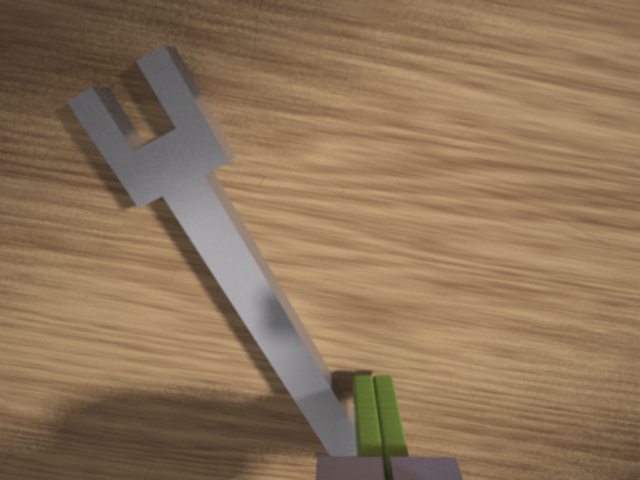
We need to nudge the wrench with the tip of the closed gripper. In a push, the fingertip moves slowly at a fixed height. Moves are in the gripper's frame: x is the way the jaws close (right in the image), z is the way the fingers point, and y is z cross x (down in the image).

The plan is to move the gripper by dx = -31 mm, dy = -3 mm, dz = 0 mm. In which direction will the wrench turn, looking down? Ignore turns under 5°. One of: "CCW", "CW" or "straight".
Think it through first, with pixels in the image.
The push goes from (372, 384) to (282, 377).
In the image, it goes mostly left.
The center of mass is at (261, 301).
The push's line passes below the center of mass.
Pushing left, below the center of mass, turns it clockwise.
Answer: CW

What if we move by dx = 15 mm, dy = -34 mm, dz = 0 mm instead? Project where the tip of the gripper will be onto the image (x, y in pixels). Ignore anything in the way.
(423, 298)
